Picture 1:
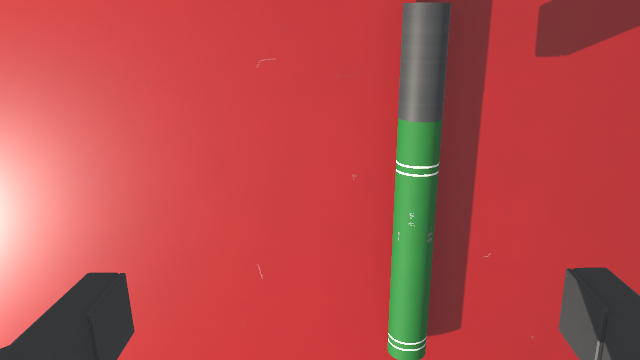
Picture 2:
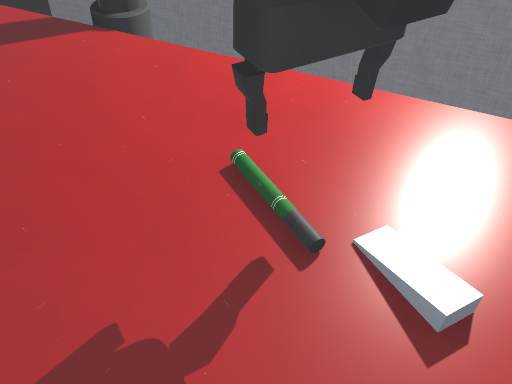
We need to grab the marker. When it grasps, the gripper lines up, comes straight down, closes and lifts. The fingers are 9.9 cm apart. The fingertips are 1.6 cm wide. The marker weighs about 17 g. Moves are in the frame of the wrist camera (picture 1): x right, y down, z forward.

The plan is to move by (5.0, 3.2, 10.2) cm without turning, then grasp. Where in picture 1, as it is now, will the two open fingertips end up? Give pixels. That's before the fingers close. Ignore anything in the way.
(333, 322) and (569, 321)

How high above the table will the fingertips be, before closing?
0.6 cm

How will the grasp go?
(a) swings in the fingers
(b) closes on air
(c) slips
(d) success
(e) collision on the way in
d

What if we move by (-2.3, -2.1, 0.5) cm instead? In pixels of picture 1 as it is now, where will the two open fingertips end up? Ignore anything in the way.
(44, 212) and (456, 206)

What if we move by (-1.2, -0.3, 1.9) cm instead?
(110, 276) and (481, 272)

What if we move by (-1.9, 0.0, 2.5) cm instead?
(96, 281) and (451, 278)

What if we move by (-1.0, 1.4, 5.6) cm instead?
(161, 305) and (456, 303)

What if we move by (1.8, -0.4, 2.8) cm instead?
(228, 267) and (581, 263)

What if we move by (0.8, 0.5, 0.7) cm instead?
(175, 316) and (583, 313)
